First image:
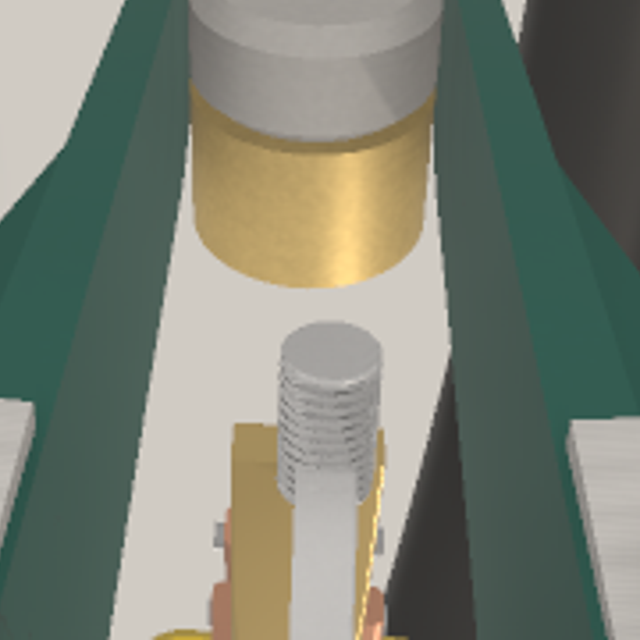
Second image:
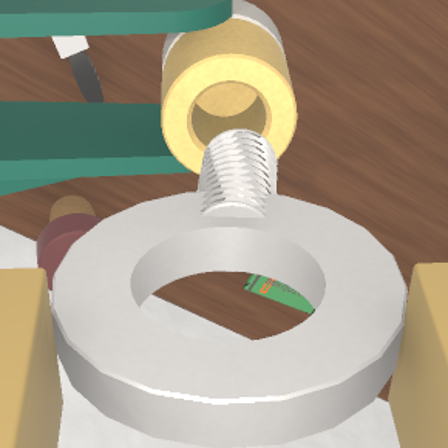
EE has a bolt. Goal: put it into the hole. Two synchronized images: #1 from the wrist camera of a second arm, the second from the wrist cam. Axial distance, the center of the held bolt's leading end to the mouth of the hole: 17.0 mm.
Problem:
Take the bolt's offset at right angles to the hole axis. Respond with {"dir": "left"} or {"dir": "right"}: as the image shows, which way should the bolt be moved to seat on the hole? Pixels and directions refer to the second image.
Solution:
{"dir": "left"}
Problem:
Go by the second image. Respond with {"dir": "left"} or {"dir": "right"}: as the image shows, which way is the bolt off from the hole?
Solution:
{"dir": "right"}
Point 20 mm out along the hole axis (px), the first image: (303, 374)
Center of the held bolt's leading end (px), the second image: (239, 161)
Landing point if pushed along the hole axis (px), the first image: (339, 213)
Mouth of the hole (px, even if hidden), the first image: (308, 216)
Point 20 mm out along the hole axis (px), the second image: (236, 191)
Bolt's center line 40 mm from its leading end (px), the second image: (222, 360)
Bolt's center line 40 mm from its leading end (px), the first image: (317, 610)
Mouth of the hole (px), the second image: (229, 121)
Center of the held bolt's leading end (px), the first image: (331, 349)
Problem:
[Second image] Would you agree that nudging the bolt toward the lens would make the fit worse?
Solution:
Yes
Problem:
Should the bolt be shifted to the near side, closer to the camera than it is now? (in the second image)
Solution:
No
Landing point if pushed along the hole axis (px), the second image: (233, 104)
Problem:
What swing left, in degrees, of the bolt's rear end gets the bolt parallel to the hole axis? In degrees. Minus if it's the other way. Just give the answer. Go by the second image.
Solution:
-6
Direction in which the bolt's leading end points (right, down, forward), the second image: [0.10, -0.66, 0.75]
